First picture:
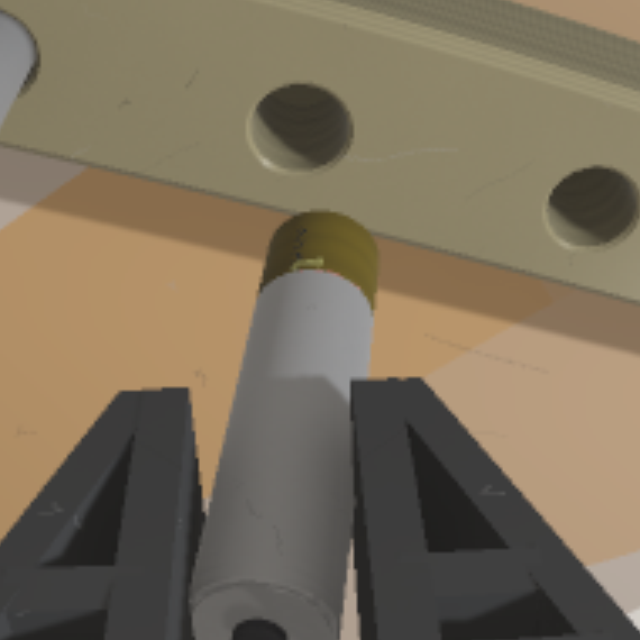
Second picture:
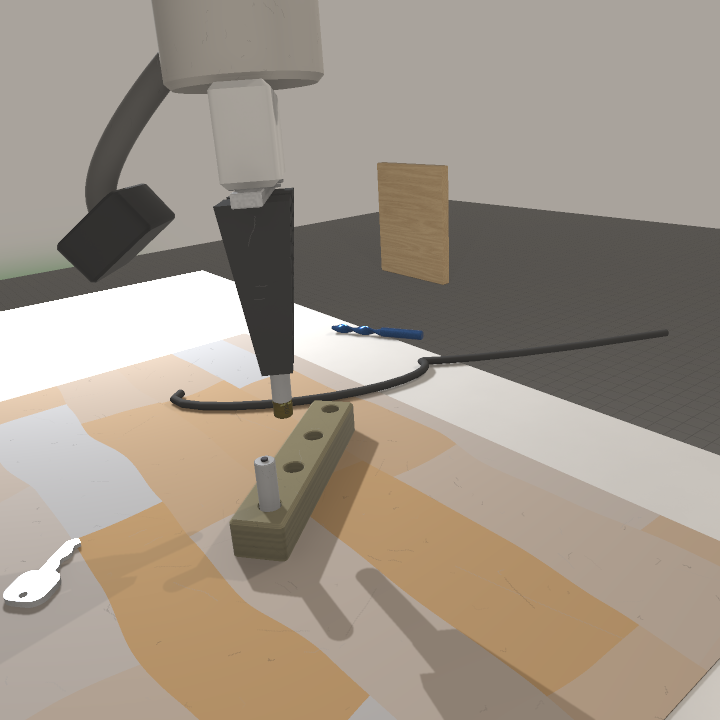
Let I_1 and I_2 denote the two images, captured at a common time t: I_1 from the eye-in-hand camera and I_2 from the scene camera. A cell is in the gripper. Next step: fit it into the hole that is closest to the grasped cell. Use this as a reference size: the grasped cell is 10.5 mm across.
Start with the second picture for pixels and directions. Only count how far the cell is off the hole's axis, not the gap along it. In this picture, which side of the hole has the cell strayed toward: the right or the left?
It has strayed toward the left.
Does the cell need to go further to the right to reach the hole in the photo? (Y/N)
Y
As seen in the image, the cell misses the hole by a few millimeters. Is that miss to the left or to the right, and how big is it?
To the left, 2 mm
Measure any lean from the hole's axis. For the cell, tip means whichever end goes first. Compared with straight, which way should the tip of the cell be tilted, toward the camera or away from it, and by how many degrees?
Toward the camera, 5°
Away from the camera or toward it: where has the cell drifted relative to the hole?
Away from it
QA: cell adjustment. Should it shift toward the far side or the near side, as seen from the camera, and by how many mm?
Near side, 3 mm
